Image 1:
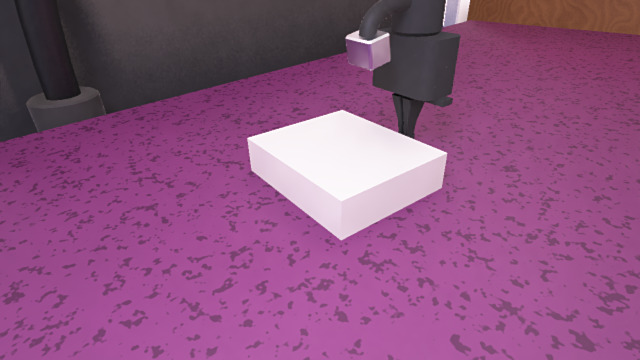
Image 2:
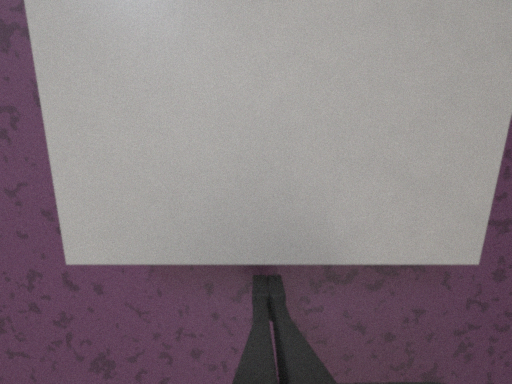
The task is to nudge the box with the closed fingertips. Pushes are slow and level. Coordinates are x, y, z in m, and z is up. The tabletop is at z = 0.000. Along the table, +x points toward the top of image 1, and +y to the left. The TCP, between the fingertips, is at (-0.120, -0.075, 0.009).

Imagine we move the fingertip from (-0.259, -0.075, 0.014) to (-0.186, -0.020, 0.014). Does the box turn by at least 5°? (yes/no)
no
